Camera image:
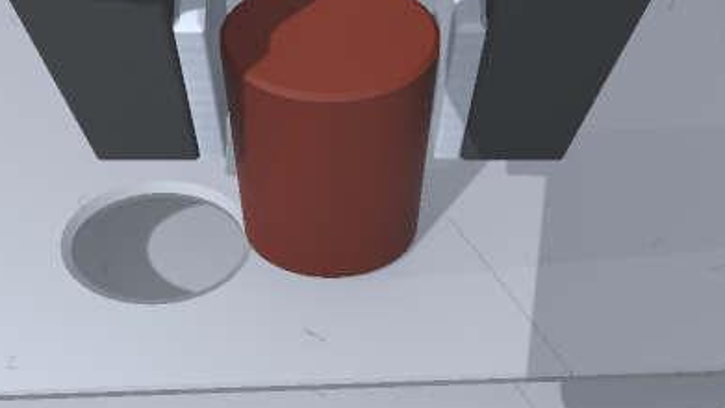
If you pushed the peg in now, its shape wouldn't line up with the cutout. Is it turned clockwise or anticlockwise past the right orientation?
It's turned clockwise past it.

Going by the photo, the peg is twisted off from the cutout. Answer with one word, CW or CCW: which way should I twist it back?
CCW

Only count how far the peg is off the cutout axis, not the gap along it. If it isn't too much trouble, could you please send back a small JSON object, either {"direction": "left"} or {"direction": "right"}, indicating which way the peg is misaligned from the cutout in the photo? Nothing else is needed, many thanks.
{"direction": "right"}

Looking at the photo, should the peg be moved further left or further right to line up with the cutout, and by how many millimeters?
Further left, 18.8 mm
